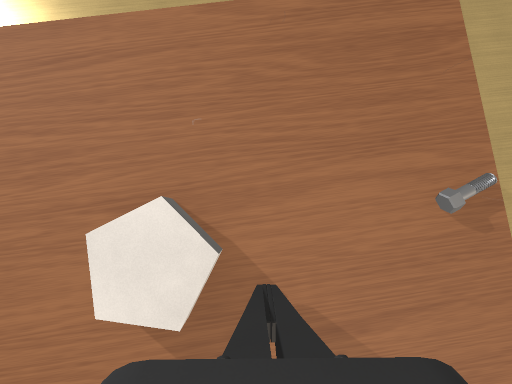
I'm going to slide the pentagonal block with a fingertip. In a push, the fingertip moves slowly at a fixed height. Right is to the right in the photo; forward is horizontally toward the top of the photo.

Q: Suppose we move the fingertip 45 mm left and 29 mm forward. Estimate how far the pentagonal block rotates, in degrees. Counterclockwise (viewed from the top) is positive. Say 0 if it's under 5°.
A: 25

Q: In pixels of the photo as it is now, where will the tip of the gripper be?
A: (186, 241)

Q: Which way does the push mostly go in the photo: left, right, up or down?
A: left

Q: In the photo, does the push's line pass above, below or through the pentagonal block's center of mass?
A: Above it

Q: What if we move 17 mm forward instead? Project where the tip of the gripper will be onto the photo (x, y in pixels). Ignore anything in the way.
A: (266, 261)
